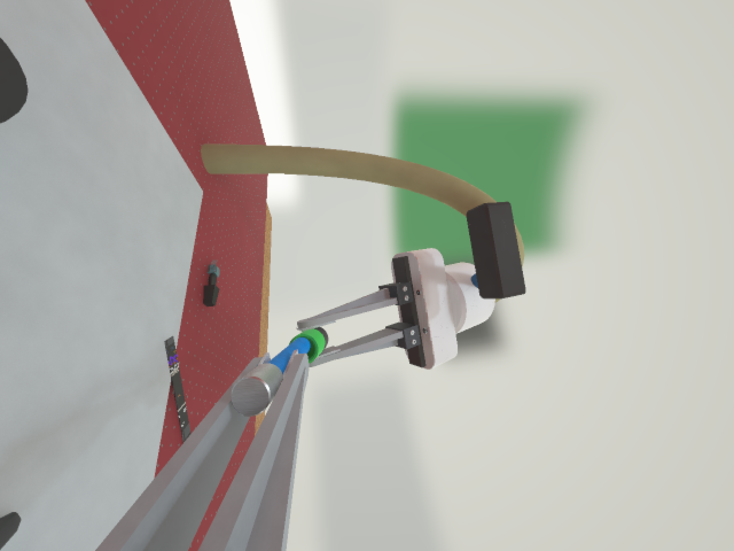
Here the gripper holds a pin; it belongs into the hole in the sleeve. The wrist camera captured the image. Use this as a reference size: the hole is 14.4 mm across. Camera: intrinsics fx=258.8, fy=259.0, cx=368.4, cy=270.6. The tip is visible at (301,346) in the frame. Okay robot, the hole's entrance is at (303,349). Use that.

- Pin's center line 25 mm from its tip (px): (290,357)
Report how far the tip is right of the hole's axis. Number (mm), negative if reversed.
-0.3
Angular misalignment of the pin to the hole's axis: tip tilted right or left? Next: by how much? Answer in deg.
5.0° left
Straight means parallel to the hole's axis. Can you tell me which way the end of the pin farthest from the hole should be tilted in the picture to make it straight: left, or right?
Left
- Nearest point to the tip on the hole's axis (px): (301,350)
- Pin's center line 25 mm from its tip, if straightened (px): (286,358)
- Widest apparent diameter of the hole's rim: 23 px
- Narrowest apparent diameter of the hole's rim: 22 px
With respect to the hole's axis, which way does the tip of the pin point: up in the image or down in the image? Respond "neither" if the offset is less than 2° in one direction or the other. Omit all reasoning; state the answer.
neither
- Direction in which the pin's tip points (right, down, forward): [-0.02, 0.05, 1.00]
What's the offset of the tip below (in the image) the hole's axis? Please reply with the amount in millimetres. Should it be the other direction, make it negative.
-2.9
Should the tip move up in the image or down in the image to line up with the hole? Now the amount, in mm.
2.9 mm down
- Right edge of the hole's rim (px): (314,349)
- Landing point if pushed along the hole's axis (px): (302,345)
